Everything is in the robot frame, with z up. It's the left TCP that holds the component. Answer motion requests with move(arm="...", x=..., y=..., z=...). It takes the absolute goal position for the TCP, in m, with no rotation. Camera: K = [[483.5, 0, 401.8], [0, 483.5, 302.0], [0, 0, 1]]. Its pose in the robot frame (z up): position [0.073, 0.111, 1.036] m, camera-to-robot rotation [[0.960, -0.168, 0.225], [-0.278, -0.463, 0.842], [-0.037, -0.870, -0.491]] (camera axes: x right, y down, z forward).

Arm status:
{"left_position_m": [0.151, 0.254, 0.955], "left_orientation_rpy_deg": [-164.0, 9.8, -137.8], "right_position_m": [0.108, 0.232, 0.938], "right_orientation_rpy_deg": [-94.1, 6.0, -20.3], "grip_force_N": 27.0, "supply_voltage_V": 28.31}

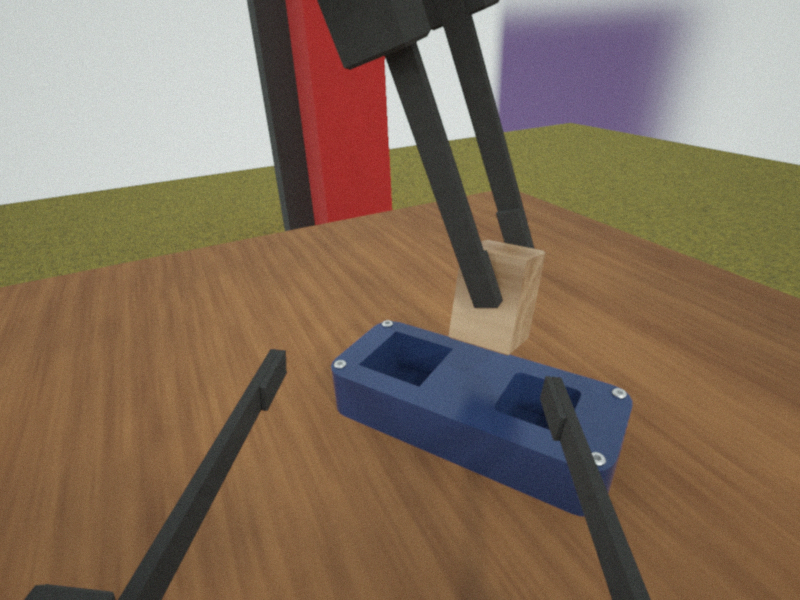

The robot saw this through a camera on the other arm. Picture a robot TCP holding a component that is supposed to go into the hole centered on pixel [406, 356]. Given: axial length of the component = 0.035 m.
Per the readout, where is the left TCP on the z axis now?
0.955 m

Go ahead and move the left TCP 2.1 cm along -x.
move(arm="left", x=0.130, y=0.254, z=0.955)
